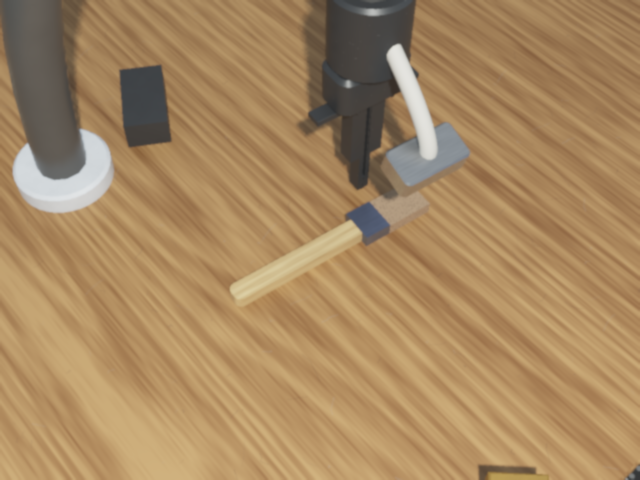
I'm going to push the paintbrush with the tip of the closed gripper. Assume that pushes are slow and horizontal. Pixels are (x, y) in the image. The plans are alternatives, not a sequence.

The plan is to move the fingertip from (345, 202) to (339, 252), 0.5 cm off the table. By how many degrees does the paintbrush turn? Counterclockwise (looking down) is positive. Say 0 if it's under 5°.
0

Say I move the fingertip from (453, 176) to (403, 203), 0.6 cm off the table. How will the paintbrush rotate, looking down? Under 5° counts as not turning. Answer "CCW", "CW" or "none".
none

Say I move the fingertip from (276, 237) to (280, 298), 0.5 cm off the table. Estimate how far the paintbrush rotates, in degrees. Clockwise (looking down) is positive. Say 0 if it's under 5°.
-18

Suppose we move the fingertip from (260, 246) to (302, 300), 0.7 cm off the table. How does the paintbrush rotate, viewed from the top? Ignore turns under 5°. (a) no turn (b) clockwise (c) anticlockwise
c

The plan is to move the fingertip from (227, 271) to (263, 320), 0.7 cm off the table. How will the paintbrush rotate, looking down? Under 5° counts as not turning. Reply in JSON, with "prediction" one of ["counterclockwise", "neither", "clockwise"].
{"prediction": "counterclockwise"}

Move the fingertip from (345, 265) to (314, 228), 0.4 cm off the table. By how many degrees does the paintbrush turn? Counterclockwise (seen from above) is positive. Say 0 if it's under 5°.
-24

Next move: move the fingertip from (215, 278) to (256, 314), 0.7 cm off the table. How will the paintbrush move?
It slides, and turns counterclockwise by about 15° (seen from above).

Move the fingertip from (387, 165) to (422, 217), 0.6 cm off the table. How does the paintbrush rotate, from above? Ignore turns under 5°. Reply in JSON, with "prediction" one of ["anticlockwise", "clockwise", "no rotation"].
{"prediction": "clockwise"}

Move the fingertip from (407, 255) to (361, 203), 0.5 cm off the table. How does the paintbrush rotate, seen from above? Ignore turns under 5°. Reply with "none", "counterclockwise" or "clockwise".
counterclockwise
